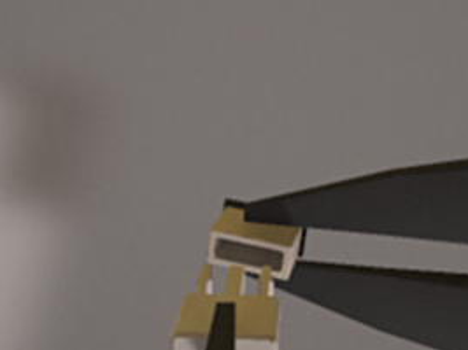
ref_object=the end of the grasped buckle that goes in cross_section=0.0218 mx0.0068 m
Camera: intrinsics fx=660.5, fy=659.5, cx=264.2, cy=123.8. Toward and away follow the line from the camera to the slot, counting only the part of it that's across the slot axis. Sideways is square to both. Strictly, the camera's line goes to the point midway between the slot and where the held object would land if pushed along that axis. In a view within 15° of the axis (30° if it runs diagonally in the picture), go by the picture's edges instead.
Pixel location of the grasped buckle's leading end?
(237, 275)
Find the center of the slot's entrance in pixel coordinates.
(248, 254)
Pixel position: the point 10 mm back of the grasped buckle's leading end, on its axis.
(234, 292)
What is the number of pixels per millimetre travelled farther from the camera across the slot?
2.8
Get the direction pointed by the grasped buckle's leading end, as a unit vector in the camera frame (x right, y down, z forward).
[0.05, -0.26, 0.96]
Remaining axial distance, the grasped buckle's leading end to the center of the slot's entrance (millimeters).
13.7 mm
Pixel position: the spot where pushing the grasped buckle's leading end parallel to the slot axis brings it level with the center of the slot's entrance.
(249, 255)
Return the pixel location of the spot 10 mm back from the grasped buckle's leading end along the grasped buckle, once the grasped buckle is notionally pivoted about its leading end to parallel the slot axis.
(228, 291)
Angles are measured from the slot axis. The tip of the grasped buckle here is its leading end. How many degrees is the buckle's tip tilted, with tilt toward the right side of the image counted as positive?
-9°
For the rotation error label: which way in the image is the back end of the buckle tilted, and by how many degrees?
Right, 9°
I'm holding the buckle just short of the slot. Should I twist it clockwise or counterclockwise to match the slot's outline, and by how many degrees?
Clockwise, 7 degrees.
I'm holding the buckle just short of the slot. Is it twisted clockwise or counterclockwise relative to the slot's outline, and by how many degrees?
Counterclockwise, 7 degrees.
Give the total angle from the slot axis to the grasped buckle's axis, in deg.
10°
